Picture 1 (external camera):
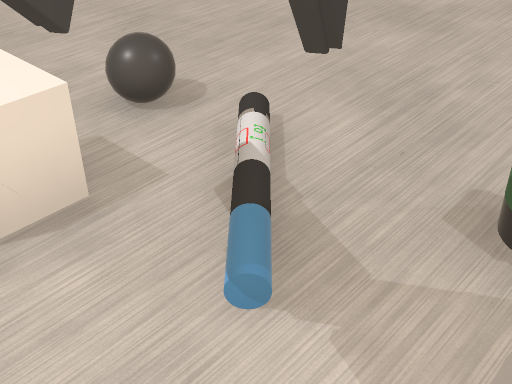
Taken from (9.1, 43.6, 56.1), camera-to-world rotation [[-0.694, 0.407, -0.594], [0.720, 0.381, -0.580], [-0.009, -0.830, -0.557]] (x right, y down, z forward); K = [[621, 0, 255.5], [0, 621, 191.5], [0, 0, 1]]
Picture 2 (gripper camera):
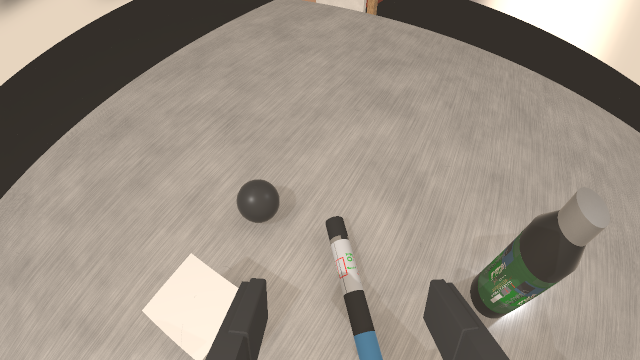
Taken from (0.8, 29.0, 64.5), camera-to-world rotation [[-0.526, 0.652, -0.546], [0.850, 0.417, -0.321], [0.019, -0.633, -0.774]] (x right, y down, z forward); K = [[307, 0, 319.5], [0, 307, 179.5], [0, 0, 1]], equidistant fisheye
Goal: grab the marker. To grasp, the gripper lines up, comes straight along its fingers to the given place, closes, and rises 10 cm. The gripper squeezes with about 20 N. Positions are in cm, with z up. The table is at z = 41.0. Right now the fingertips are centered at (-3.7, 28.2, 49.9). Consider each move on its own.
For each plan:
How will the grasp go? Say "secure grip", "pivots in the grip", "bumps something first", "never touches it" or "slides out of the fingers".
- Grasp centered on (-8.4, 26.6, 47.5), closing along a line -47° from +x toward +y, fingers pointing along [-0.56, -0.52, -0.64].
never touches it
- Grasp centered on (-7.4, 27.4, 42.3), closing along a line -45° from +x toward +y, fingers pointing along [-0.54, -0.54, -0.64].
secure grip
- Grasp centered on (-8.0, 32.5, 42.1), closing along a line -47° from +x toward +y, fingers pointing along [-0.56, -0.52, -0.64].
bumps something first
